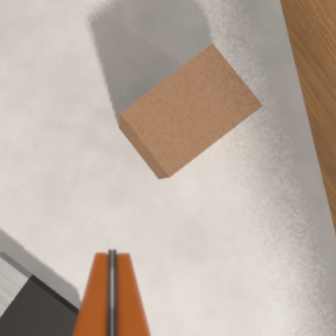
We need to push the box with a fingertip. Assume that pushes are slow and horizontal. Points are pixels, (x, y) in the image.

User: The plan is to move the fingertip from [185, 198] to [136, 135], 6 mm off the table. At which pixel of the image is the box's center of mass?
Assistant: [183, 117]

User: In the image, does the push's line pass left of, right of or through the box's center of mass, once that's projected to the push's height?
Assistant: Left of it

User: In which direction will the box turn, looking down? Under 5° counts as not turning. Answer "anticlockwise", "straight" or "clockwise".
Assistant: clockwise
